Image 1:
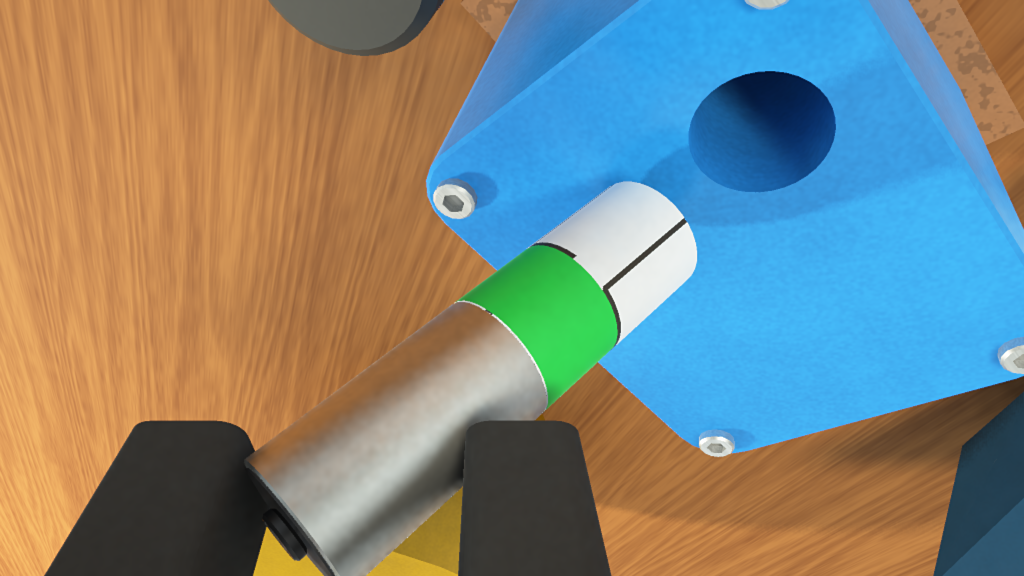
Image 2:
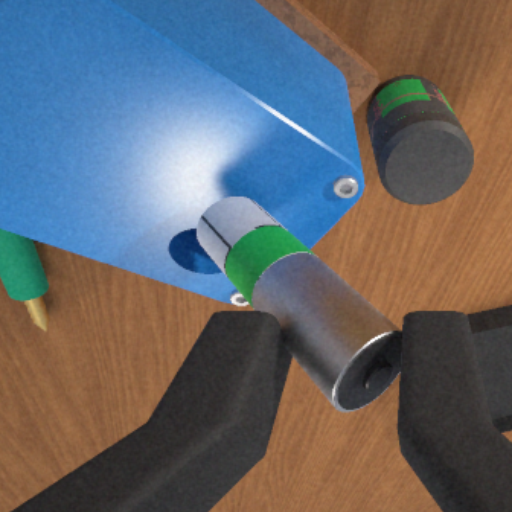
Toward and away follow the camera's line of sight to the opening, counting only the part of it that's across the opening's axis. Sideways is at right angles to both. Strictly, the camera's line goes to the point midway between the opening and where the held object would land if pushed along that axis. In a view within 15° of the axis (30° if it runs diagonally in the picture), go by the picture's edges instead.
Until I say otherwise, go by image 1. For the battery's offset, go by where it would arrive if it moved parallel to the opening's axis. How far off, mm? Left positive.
11.9 mm
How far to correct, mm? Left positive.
-11.9 mm
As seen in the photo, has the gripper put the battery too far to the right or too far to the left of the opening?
It has put it too far to the left.
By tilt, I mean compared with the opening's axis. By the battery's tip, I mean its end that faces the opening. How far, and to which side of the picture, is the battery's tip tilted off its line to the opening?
31.7° to the right
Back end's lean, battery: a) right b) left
b
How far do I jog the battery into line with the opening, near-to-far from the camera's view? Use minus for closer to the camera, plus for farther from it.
-9.8 mm
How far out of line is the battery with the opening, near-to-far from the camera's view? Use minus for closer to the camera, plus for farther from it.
+9.8 mm
